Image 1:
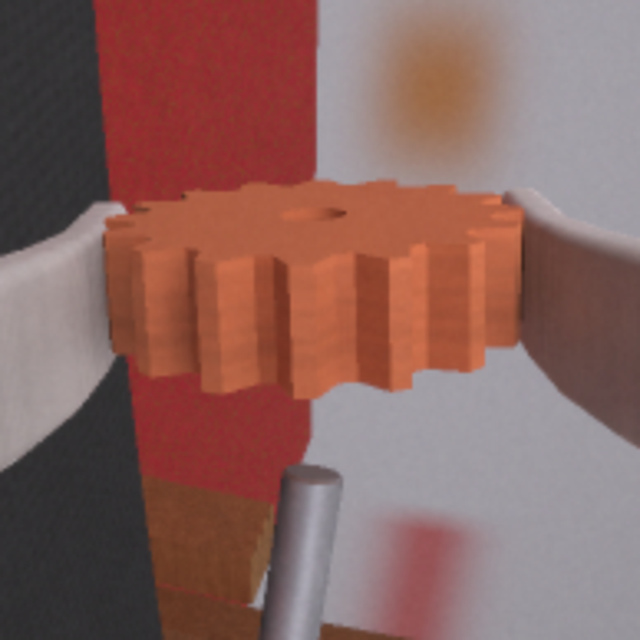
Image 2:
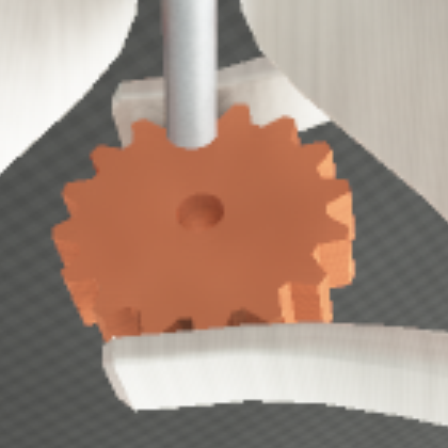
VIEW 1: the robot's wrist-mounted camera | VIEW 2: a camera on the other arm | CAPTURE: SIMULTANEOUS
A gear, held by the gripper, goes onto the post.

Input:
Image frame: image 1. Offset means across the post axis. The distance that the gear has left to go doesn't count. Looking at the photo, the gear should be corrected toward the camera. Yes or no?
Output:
No
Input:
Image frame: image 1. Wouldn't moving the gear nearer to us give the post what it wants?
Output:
No
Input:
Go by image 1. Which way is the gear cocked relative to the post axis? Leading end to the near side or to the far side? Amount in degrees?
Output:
9 degrees to the far side
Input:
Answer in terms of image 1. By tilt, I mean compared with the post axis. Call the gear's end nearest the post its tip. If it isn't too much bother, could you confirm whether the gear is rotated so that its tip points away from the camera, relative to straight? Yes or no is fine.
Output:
Yes
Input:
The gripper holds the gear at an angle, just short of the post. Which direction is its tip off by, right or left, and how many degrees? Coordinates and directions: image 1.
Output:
Right, 9 degrees
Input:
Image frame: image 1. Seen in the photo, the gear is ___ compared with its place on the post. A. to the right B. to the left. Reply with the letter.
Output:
B
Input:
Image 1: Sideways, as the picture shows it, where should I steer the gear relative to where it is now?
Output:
Further right
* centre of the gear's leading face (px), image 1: (316, 325)
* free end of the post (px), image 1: (313, 472)
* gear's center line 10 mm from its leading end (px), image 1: (313, 234)
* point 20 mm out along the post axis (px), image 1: (338, 295)
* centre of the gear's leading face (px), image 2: (200, 212)
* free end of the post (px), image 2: (191, 134)
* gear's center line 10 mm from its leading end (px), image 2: (209, 249)
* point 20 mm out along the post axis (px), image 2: (193, 237)
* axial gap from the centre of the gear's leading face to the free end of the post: 17 mm
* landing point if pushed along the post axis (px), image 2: (198, 125)
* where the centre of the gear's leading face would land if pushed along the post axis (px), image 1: (295, 472)
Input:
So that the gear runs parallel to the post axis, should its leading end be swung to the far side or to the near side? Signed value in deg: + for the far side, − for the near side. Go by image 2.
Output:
10
